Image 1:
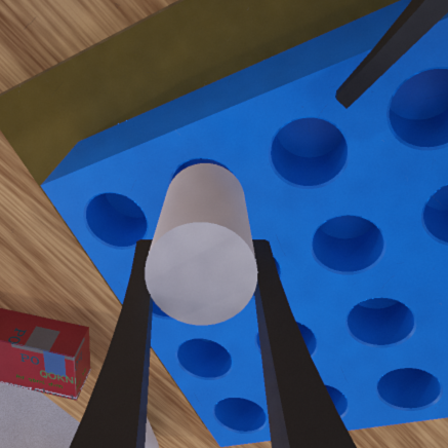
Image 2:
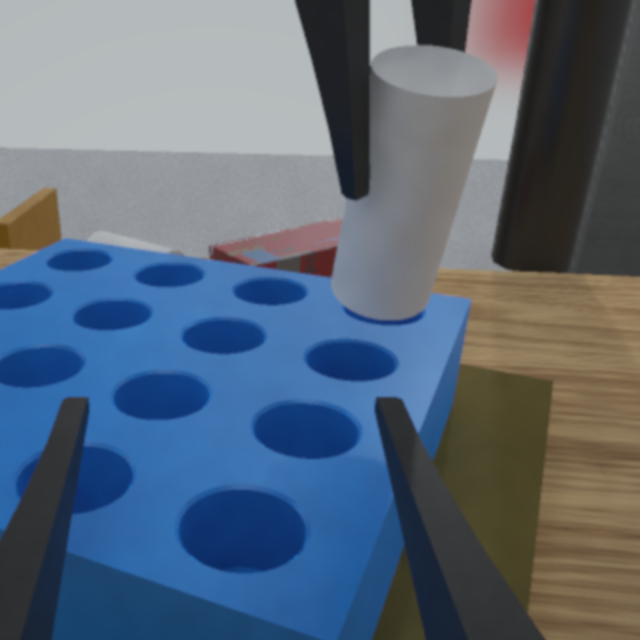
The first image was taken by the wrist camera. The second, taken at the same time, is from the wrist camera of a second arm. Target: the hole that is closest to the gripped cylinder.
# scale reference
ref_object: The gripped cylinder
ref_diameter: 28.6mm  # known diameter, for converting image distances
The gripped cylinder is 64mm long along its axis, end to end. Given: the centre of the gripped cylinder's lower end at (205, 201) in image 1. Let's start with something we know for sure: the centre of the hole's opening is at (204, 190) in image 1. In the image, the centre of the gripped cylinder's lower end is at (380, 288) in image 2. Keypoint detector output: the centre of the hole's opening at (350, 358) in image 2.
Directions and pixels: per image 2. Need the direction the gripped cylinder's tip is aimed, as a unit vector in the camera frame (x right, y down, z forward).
[-0.03, 0.70, 0.72]
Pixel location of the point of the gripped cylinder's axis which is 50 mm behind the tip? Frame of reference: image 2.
(420, 126)
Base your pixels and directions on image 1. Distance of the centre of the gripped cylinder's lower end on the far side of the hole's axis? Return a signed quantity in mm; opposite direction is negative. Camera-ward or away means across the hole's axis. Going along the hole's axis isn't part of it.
-14.4
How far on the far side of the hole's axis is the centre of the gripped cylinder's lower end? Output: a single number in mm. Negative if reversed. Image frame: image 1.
-14.4
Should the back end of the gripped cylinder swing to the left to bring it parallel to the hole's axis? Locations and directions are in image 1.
yes
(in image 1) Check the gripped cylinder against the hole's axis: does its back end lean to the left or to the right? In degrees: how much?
right, 4.4°
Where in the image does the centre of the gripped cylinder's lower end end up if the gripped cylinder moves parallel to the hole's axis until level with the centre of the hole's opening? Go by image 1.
(218, 163)
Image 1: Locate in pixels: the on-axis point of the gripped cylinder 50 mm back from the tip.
(202, 254)
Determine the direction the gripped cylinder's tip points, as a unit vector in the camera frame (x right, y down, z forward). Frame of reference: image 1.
[0.05, -0.34, 0.94]
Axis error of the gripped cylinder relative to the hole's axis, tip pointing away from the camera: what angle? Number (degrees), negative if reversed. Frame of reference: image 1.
16.4
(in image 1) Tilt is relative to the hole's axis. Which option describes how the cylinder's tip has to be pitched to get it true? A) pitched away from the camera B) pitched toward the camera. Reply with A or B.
B
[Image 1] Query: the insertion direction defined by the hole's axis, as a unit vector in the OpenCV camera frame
[0.21, -0.55, 0.81]
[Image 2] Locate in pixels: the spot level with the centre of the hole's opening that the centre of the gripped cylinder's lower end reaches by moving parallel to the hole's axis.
(369, 379)
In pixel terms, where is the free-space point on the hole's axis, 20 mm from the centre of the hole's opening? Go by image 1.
(195, 215)
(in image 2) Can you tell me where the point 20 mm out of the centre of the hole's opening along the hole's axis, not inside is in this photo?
(356, 302)
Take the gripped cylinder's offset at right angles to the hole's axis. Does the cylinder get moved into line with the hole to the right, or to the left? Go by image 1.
left
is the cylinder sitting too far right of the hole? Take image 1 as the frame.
yes
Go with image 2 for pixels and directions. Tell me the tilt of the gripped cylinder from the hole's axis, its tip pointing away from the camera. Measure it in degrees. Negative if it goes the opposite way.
16.1
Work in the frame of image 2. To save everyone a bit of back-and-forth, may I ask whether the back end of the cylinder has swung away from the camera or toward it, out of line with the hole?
Toward
